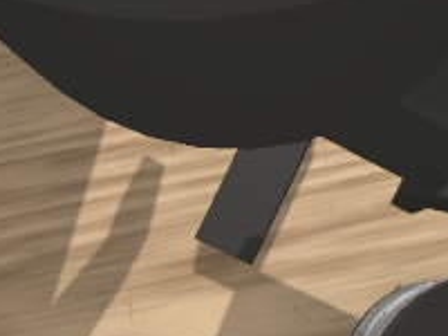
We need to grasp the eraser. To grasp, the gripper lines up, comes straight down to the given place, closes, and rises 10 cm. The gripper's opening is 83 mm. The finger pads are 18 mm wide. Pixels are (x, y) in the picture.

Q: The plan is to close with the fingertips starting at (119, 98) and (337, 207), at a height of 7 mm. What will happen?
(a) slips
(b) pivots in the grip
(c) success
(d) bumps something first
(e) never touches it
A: c
